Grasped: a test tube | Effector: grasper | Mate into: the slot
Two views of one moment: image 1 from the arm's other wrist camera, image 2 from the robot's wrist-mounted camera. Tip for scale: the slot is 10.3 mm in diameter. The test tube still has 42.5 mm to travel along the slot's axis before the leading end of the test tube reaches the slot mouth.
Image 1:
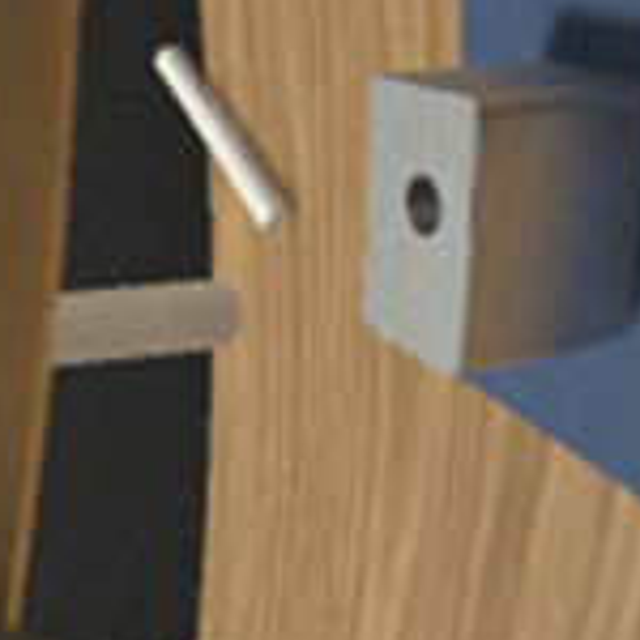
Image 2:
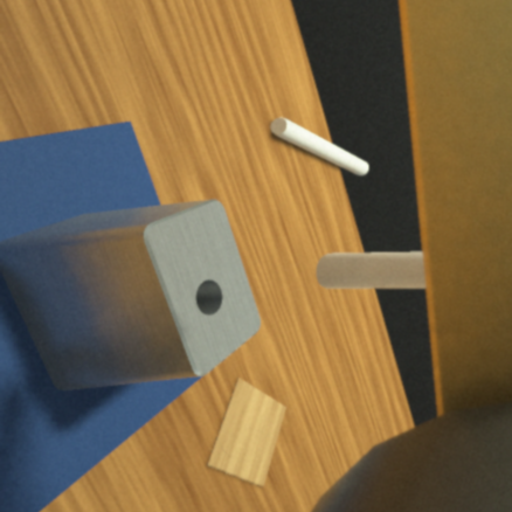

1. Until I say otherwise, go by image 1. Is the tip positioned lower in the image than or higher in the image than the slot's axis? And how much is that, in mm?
11.8 mm lower
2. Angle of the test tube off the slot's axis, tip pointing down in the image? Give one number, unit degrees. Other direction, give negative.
2
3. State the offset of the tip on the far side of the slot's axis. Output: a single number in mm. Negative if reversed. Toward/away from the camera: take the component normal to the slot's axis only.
-8.3
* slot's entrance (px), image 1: [423, 205]
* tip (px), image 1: [227, 312]
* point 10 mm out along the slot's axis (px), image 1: [374, 211]
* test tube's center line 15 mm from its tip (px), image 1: [133, 321]
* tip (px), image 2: [325, 271]
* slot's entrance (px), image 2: [209, 297]
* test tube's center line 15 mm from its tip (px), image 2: [380, 270]
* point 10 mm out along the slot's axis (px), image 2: [243, 293]
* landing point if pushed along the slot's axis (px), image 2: [169, 288]
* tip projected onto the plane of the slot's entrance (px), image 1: [461, 276]
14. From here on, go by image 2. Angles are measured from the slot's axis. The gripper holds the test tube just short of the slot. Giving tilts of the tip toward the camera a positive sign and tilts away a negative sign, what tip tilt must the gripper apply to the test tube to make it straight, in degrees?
+3°
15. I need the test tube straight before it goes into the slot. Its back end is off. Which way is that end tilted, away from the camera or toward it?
Toward the camera.
